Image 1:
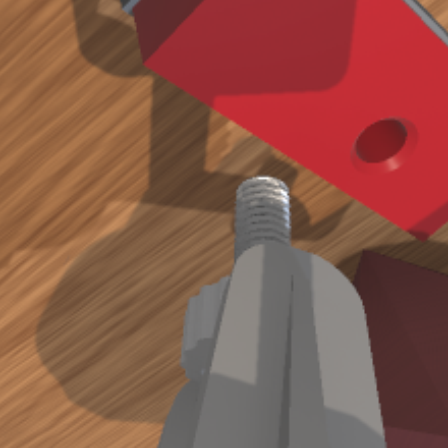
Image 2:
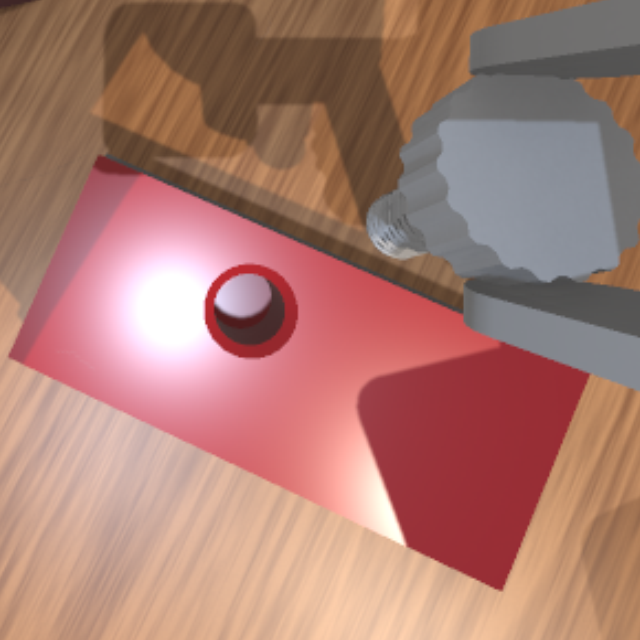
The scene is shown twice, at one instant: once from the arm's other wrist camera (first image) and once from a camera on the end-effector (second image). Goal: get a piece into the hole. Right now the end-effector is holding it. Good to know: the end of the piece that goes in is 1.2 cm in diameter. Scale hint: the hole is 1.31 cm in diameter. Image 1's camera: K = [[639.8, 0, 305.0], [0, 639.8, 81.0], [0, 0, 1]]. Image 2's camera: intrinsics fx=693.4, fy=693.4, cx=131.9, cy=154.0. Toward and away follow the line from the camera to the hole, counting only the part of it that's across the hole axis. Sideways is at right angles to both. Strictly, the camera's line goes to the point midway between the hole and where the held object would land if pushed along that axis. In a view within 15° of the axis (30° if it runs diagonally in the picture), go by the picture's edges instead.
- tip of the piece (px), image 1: (262, 191)
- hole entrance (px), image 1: (384, 146)
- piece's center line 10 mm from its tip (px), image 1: (262, 229)
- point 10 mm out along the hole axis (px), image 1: (402, 175)
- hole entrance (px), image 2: (250, 311)
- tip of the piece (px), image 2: (395, 226)
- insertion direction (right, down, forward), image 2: [0.06, 0.08, 1.00]
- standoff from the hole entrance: 1.8 mm
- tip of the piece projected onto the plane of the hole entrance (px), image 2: (392, 226)
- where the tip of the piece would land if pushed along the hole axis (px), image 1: (260, 186)
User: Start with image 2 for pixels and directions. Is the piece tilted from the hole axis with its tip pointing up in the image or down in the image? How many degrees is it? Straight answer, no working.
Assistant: 12.5 deg down
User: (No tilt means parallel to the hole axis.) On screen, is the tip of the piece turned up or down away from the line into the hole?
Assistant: down
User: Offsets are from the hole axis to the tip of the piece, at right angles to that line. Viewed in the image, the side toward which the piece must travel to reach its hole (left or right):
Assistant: Left
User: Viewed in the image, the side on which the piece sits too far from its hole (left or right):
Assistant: Right
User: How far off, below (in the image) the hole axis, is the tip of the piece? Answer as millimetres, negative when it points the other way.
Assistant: -15.5
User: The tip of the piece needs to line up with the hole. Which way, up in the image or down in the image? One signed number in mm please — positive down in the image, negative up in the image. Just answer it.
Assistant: +15.5
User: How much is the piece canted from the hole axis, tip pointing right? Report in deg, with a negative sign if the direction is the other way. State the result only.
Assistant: -10.5
